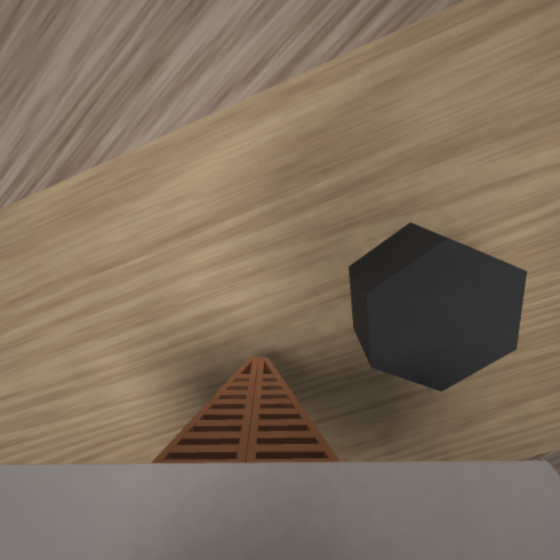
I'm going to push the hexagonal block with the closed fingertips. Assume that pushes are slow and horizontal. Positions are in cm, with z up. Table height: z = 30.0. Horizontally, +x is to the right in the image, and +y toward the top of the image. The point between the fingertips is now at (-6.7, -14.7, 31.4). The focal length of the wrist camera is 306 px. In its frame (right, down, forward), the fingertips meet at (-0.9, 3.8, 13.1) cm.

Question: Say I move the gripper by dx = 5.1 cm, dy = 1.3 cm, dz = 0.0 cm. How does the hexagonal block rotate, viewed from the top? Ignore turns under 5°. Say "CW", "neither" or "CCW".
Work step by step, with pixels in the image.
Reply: The push goes from (259, 368) to (383, 341).
In the image, it goes mostly right.
The center of mass is at (425, 304).
The push's line passes below the center of mass.
Pushing right, below the center of mass, turns it counterclockwise.
Answer: CCW

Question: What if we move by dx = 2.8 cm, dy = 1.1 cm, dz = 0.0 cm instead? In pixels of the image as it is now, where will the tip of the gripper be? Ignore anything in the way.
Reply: (325, 346)

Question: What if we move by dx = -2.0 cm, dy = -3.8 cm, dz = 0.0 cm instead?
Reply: (217, 435)

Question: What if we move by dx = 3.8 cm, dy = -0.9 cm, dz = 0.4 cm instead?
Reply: (348, 391)

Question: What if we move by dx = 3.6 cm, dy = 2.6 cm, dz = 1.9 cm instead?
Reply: (360, 340)
